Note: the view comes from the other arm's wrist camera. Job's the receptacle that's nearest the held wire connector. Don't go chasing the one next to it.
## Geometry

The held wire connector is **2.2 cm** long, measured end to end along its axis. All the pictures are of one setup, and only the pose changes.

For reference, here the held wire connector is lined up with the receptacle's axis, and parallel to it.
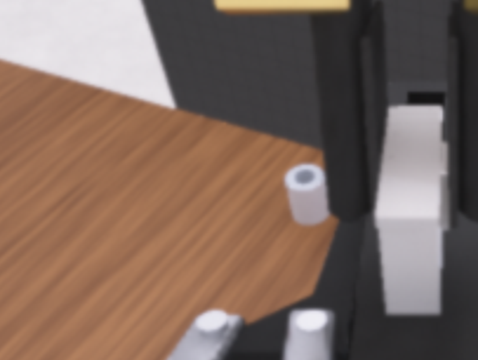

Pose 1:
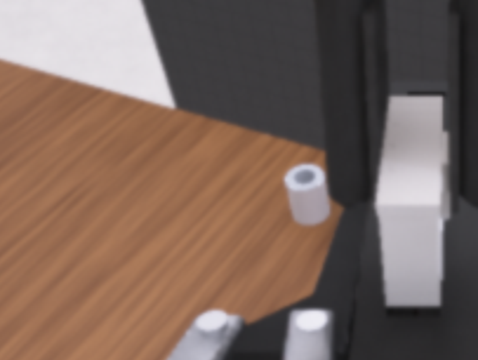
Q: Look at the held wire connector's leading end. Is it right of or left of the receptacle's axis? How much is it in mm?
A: 0.1 mm right
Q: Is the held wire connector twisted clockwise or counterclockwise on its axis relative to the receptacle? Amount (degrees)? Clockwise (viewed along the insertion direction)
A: 0 degrees
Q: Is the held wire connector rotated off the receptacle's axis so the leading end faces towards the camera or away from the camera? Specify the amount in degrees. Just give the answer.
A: 0 degrees
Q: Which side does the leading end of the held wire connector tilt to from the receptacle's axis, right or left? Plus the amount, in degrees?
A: 0 degrees

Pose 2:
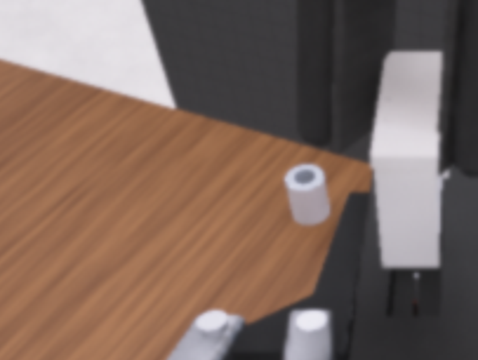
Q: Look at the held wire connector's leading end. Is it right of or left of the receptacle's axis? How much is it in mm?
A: 0.0 mm
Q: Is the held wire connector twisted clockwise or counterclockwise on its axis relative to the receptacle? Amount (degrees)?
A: 0 degrees
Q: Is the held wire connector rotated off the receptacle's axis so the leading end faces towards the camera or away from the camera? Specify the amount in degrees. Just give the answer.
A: 0 degrees
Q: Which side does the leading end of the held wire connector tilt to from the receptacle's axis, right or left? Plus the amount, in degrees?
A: 0 degrees
